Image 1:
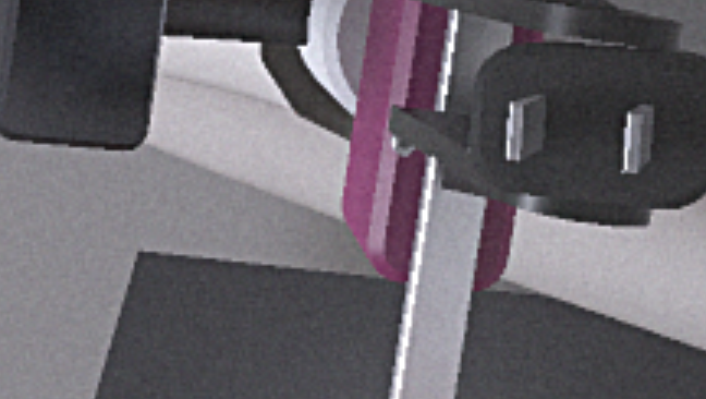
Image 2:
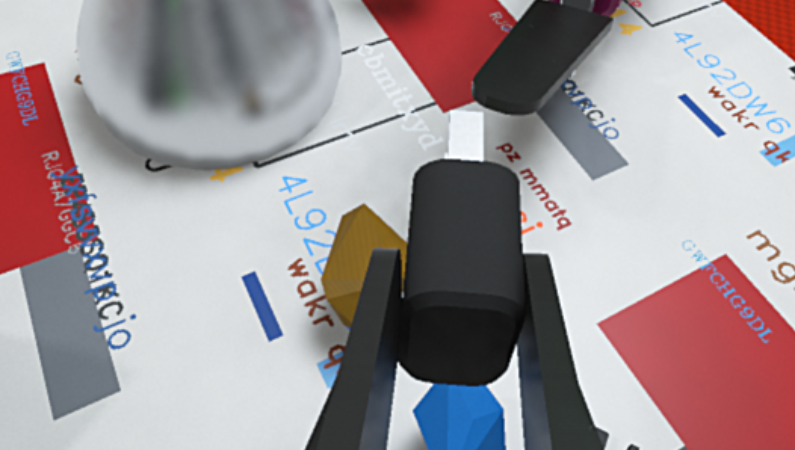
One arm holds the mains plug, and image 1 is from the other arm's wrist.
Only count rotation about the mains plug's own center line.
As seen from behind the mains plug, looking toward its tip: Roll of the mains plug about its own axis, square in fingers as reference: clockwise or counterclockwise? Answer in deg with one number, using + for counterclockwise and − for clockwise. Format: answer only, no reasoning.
-5

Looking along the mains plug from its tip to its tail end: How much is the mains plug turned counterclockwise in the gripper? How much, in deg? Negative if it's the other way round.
5
